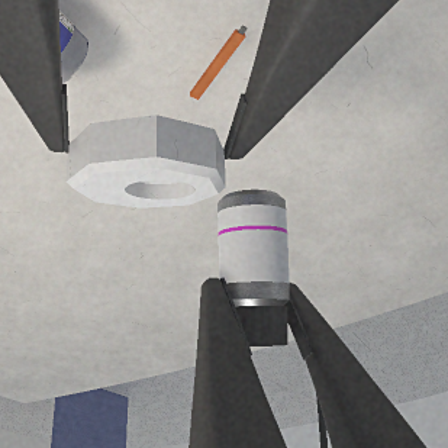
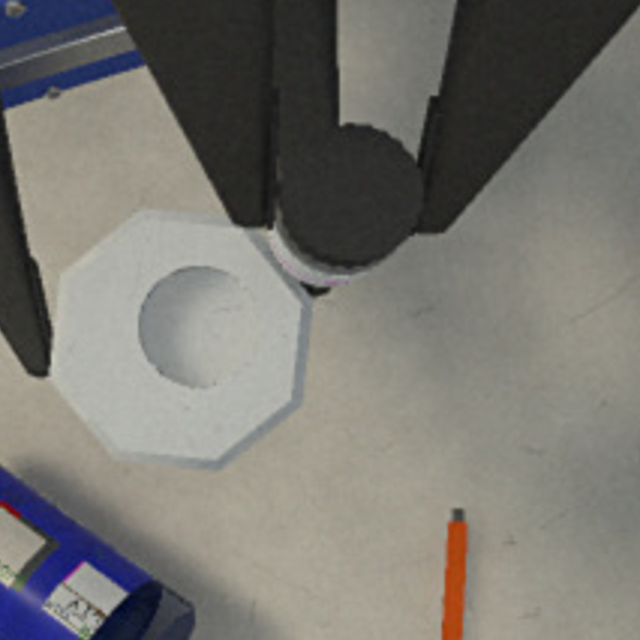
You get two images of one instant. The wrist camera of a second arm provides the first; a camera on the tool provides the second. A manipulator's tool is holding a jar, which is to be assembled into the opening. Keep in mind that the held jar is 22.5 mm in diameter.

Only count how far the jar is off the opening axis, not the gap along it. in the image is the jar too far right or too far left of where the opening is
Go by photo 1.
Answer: too far right
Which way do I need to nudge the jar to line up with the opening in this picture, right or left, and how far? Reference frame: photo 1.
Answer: Left, 30.5 mm
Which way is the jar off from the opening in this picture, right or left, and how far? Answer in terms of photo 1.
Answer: Right, 30.5 mm
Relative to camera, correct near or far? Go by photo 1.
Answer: Far
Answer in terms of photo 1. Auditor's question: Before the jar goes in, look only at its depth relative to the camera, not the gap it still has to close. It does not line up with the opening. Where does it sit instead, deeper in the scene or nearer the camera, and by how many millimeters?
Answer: Nearer the camera, 4.6 mm
